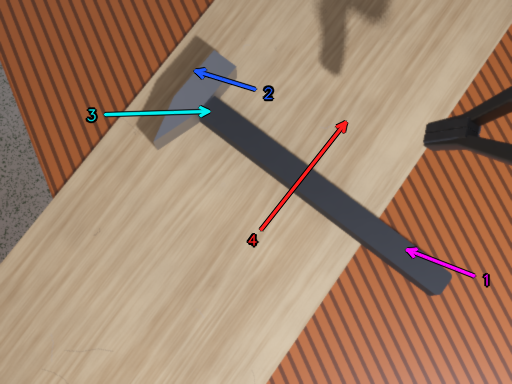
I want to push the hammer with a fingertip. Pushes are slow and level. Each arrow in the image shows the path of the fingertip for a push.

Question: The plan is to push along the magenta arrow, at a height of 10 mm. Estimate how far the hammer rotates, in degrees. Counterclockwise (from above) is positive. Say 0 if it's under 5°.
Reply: 0
